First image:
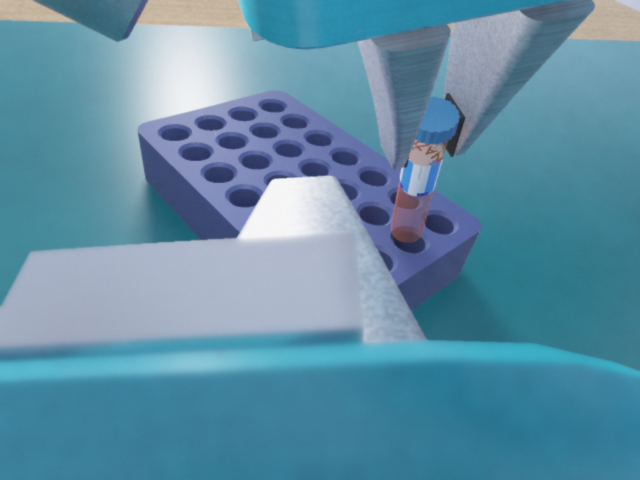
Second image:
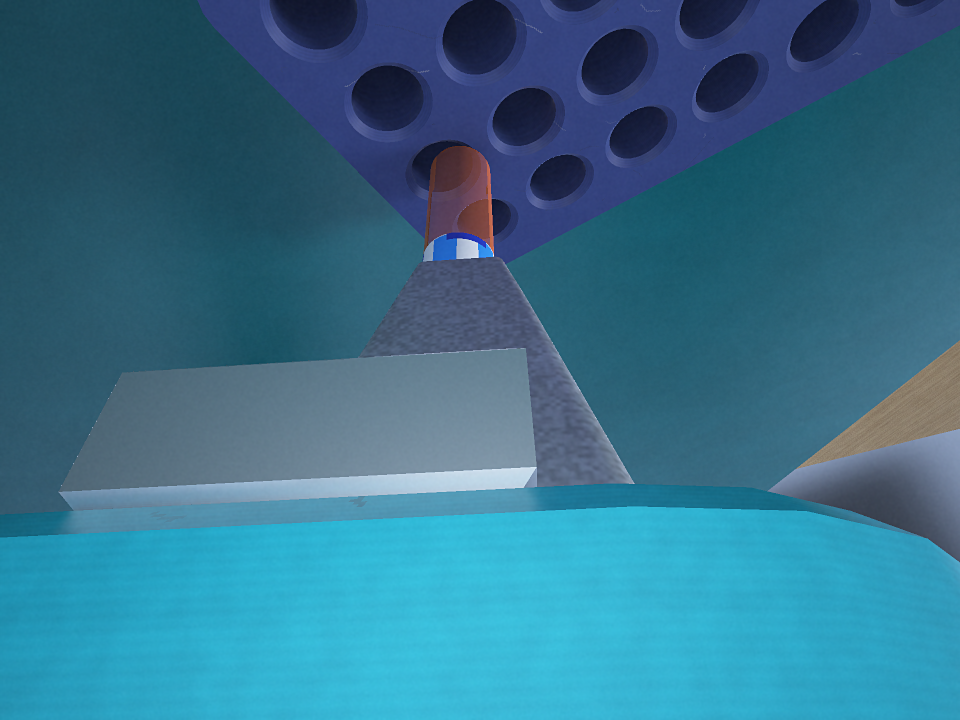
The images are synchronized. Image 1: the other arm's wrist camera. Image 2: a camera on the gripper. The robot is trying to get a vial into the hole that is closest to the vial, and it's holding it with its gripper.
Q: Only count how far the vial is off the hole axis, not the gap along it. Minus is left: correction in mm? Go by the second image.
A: -4.0 mm
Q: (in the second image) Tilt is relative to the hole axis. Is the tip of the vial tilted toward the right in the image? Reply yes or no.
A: yes
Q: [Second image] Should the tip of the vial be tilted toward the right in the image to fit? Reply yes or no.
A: no
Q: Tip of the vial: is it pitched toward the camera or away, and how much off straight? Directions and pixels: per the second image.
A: Away, 13.4°
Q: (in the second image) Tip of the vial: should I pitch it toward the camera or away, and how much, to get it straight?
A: Toward, 13.4°
